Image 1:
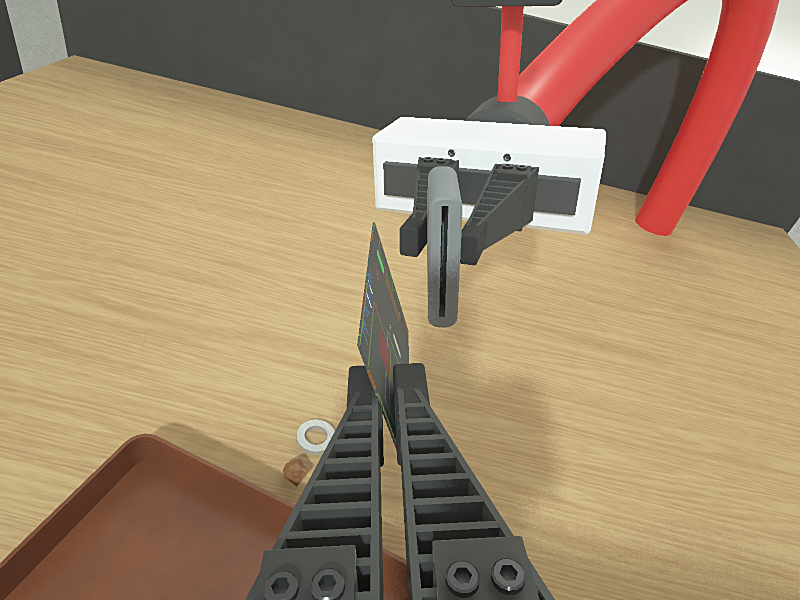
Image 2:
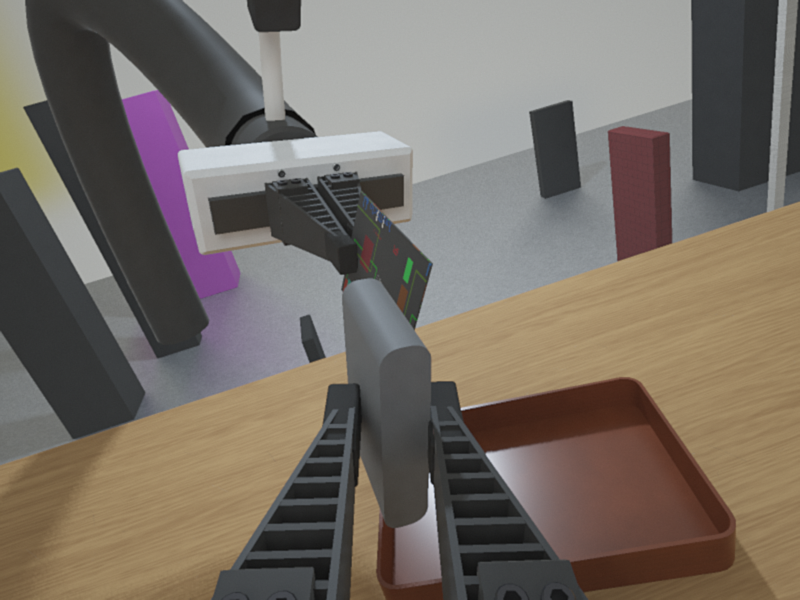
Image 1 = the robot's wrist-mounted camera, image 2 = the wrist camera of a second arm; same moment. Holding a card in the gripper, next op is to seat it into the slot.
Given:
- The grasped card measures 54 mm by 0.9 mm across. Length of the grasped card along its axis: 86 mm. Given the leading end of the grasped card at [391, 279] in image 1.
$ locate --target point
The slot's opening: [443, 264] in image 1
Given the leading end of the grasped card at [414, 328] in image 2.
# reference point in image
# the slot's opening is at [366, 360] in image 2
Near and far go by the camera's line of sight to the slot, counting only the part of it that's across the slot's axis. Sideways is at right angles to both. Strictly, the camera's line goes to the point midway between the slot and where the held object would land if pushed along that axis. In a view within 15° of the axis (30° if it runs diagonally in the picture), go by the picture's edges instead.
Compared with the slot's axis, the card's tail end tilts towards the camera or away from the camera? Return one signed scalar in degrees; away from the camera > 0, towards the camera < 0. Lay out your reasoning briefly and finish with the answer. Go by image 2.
Tip at [414, 328]
50 mm back along its center line: [373, 272]
If it were straight, that would be at [376, 274]
The difference has a component of 3.7 px towards the camera
At about 1.91 px/mm, that's 3.7 / 1.91 = 1.9 mm
Its tail end leans asin(1.9 / 50) = 2° that way, so its tip points away from the camera
Final answer: -2
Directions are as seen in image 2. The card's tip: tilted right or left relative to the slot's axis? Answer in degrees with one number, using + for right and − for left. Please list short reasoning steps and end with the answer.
Tip at [414, 328]
50 mm back along its center line: [373, 272]
If it were straight, that would be at [376, 274]
The difference has a component of 1.9 px left
At about 2.18 px/mm, that's 1.9 / 2.18 = 0.9 mm
Its tail end leans asin(0.9 / 50) = 1° that way, so its tip points right
Final answer: 1
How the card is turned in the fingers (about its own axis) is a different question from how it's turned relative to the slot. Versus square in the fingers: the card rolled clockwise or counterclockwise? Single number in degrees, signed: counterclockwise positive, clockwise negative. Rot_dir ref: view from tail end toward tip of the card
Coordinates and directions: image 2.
14
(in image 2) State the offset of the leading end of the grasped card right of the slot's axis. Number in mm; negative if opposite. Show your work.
Tip at [414, 328], slot at [366, 360]
Gap along the axis ≈ 13.5 mm
Pushed straight in, it lands at [427, 347]
Its miss has a component of 58.8 px right
Scale that way ≈ 2.85 px/mm
Offset = 58.8 / 2.85 = 20.6 mm
Final answer: 20.6
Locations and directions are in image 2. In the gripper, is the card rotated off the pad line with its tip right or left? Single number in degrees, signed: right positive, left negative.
-3
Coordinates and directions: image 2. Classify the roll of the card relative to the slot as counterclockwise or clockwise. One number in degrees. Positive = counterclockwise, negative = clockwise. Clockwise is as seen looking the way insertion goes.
14
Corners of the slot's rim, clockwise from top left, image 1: [441, 205], [448, 205], [445, 316], [439, 316]
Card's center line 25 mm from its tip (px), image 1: [390, 309]
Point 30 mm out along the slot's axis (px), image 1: [446, 300]
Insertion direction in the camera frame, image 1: [0.03, -0.53, 0.85]
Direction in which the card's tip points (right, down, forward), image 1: [0.00, -0.50, 0.86]
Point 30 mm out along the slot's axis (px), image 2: [346, 318]
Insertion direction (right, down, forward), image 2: [0.32, 0.45, -0.83]
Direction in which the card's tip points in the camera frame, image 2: [0.36, 0.47, -0.81]
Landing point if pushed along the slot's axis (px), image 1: [393, 264]
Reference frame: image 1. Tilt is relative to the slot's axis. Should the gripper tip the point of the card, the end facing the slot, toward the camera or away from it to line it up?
Toward the camera
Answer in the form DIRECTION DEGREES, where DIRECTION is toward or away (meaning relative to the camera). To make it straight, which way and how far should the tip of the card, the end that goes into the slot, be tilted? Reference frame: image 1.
toward 2
